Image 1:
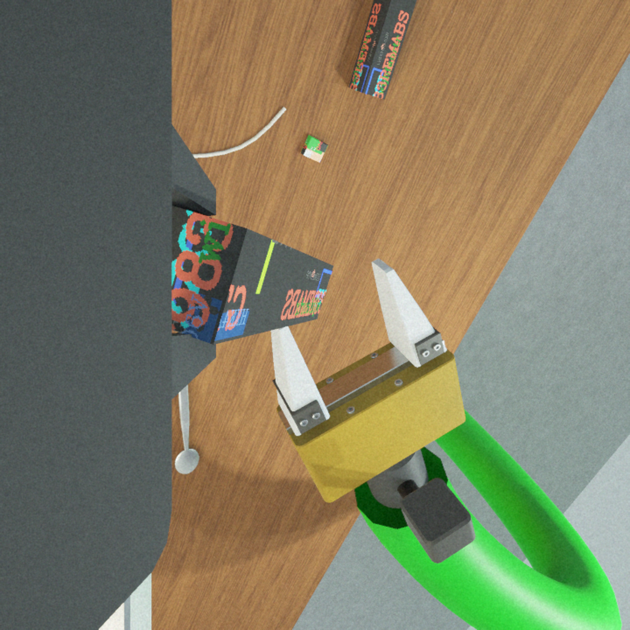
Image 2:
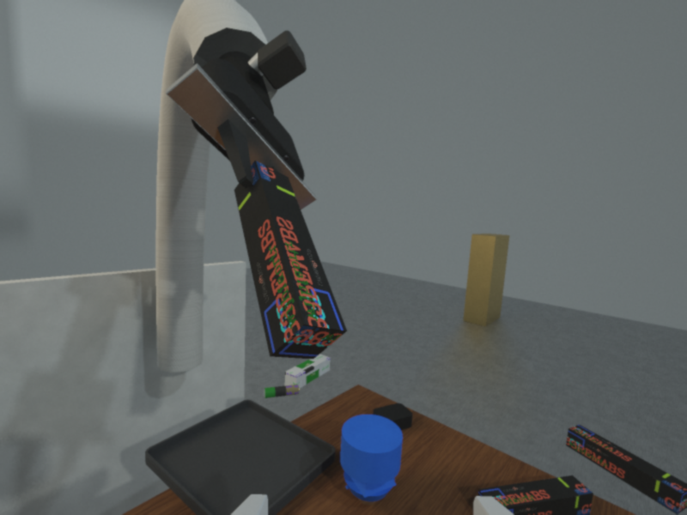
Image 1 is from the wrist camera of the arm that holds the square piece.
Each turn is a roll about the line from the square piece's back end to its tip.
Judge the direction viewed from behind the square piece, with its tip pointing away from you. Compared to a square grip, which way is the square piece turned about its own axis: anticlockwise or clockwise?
Clockwise
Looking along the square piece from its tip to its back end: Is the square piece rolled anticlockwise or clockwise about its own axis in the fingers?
Anticlockwise
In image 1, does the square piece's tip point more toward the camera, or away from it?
Away
